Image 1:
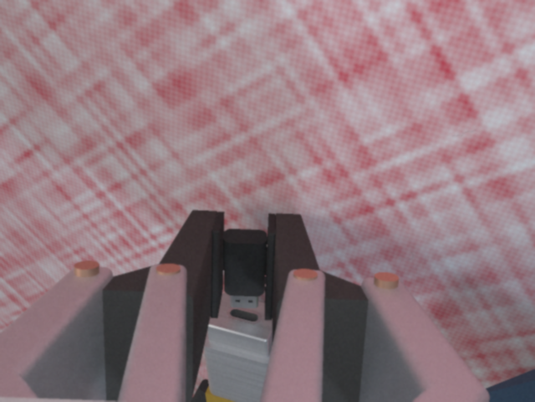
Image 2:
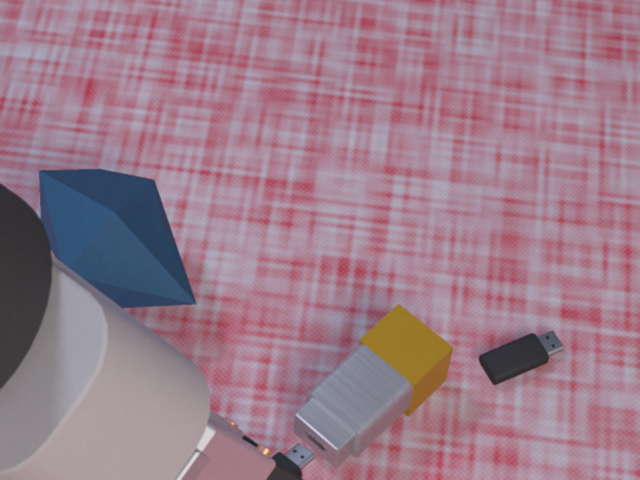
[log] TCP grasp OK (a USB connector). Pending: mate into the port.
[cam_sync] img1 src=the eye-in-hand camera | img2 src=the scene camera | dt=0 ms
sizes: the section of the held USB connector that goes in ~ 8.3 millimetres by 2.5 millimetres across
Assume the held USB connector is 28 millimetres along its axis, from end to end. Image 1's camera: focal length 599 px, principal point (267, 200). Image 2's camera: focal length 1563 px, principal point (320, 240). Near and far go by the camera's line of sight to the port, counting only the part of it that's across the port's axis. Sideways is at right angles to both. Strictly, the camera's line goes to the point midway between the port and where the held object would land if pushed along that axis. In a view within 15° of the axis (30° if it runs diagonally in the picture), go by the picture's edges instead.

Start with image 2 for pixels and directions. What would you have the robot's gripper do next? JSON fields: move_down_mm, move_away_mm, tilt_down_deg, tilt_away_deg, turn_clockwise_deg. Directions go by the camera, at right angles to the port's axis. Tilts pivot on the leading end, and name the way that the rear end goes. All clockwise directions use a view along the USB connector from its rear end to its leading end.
{"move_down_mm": -0.2, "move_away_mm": -0.6, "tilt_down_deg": 4, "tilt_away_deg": -1, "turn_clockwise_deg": 18}
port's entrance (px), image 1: (244, 315)
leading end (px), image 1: (244, 305)
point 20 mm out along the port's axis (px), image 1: (240, 268)
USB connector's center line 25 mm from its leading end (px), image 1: (245, 244)
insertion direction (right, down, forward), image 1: [0.03, 0.77, 0.64]
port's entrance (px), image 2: (315, 441)
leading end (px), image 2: (307, 450)
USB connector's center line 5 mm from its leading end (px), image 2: (295, 459)
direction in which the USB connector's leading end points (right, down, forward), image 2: [0.73, -0.55, 0.41]
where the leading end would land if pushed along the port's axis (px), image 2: (315, 442)
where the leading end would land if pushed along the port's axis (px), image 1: (244, 313)
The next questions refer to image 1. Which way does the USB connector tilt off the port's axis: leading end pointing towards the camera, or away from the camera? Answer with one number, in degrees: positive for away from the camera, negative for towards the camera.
+1.4
